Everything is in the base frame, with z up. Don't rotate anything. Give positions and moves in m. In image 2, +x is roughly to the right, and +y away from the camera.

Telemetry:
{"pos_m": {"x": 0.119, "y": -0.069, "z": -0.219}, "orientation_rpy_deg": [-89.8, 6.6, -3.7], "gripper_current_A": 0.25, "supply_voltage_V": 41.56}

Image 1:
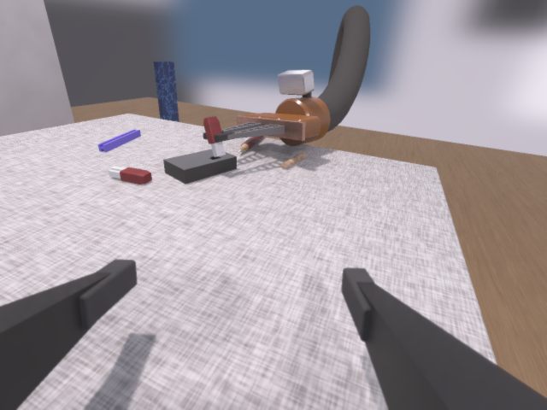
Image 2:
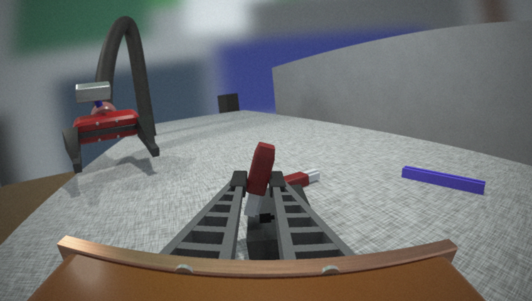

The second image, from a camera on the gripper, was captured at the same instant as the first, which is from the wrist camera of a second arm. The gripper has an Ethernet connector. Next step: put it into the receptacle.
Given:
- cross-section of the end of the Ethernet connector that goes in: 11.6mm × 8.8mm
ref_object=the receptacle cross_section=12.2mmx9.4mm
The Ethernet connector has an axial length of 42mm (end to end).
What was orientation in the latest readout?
[-89.8, 6.6, -3.7]
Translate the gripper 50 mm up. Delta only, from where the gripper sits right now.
{"x": 0.000, "y": 0.000, "z": 0.050}
